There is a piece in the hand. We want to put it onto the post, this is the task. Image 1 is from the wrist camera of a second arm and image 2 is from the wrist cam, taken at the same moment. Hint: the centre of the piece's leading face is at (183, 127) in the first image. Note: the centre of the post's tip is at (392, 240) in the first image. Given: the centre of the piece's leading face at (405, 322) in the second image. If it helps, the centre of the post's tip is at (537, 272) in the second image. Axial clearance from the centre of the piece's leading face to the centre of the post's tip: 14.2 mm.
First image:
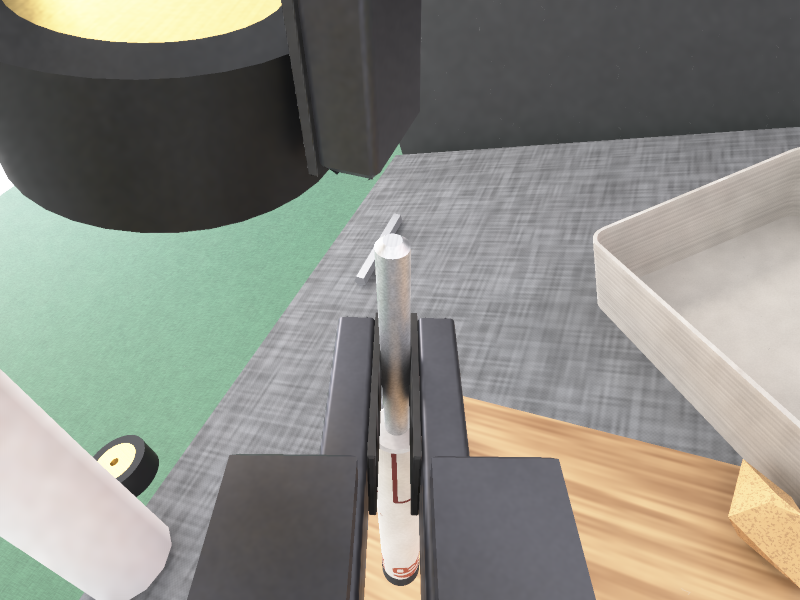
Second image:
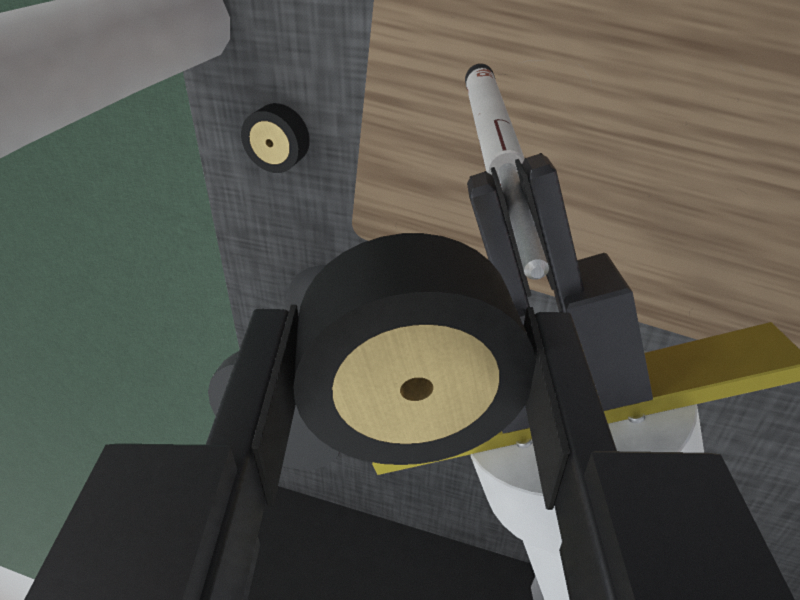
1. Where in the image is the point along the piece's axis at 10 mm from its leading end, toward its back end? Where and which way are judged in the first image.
(168, 56)
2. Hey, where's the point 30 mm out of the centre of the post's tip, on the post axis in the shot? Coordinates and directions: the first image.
(387, 27)
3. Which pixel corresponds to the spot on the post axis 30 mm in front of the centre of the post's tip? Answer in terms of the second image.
(565, 368)
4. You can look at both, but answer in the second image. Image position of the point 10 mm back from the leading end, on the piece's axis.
(411, 355)
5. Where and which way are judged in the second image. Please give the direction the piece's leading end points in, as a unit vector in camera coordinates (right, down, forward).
[-0.10, -0.60, 0.79]
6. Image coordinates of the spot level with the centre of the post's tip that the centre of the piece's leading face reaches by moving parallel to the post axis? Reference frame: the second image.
(406, 282)
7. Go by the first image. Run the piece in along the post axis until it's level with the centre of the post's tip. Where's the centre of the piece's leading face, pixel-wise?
(210, 210)
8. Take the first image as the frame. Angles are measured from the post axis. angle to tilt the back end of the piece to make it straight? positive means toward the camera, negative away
-4°
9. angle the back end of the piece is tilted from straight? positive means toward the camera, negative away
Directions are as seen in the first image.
+4°
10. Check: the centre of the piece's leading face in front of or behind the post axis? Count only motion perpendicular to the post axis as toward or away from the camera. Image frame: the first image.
behind
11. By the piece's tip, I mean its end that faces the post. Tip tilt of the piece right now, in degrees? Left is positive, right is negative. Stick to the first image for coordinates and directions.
+6°
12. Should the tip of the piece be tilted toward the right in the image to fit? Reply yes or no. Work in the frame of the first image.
yes
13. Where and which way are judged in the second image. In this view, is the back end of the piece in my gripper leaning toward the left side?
No
